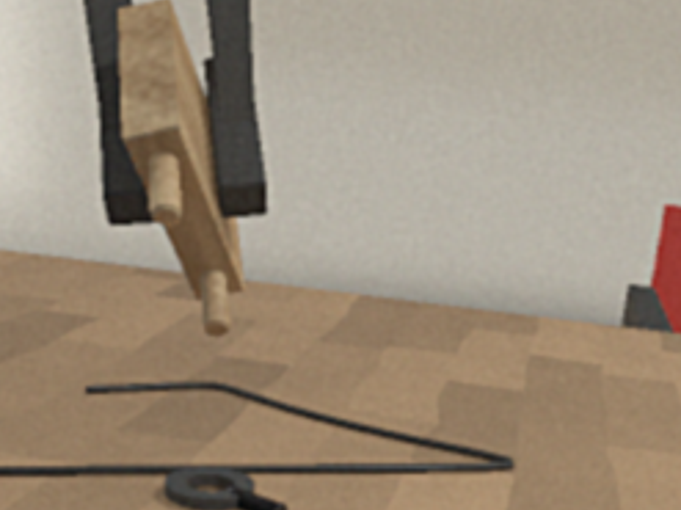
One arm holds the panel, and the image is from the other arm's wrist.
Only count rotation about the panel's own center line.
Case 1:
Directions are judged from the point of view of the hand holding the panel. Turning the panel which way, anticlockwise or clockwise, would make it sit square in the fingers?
Anticlockwise

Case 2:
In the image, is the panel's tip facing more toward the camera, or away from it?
Toward

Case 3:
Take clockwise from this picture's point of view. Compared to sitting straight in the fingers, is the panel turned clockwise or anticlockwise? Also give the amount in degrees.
13° anticlockwise

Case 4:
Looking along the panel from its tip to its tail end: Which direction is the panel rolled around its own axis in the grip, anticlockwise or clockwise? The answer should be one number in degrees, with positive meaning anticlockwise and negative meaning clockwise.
+13
